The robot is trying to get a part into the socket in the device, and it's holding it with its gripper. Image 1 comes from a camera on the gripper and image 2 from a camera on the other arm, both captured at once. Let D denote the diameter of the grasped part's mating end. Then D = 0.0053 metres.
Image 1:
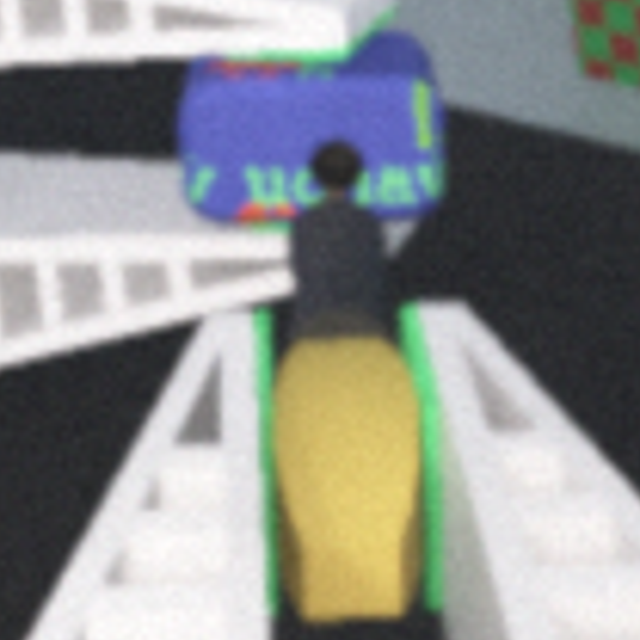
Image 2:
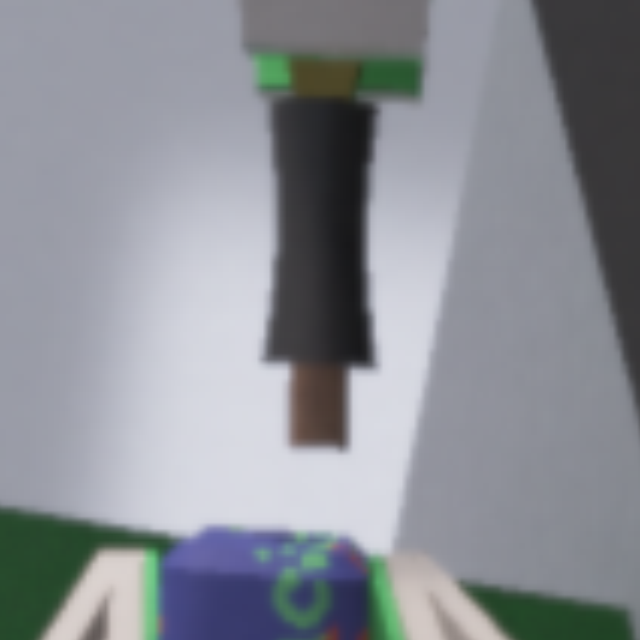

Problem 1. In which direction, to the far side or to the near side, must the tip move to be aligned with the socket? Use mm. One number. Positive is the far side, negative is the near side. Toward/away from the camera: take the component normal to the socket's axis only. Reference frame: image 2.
0.4
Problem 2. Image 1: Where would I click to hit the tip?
(335, 218)
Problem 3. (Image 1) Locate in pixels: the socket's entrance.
(336, 167)
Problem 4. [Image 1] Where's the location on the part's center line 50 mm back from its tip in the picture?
(349, 531)
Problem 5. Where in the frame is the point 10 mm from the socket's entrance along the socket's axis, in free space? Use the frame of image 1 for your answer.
(338, 209)
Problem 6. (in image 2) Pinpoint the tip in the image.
(318, 449)
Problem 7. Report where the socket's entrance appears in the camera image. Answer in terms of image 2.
(288, 537)
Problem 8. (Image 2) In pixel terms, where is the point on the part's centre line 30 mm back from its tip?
(323, 88)
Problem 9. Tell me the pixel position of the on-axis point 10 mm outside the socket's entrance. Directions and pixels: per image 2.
(291, 406)
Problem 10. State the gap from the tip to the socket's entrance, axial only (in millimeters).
6.8 mm
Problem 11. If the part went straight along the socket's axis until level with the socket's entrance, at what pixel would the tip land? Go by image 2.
(316, 539)
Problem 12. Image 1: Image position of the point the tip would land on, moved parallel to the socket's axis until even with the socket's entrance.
(334, 189)
